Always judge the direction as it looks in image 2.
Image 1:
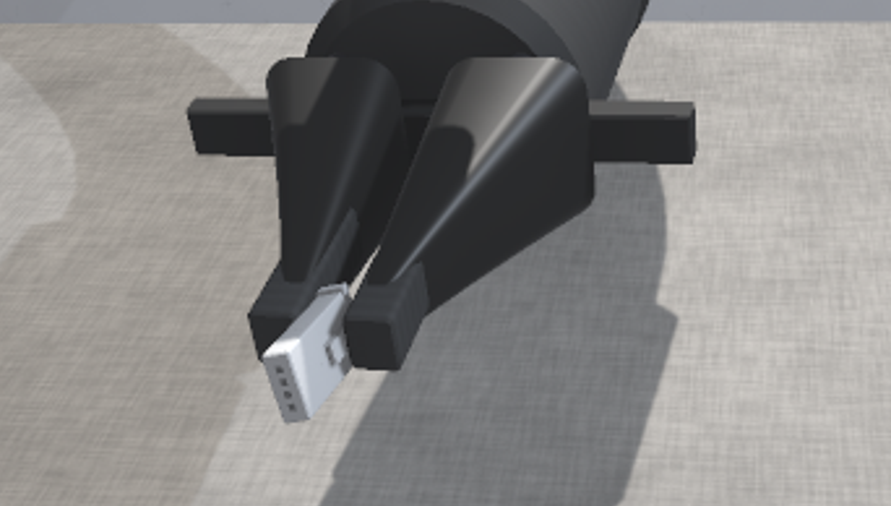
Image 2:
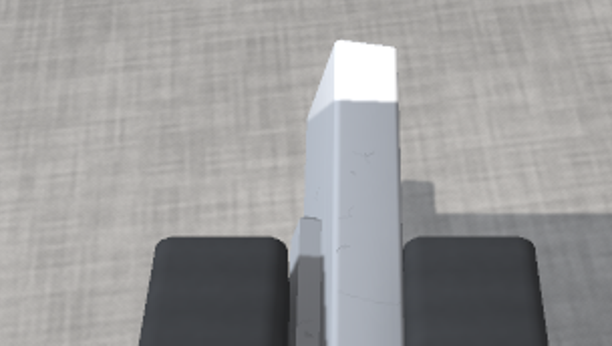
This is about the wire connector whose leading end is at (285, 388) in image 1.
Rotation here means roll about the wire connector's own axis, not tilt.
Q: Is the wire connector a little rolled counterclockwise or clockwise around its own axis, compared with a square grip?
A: clockwise

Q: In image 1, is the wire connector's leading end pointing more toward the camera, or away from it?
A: toward
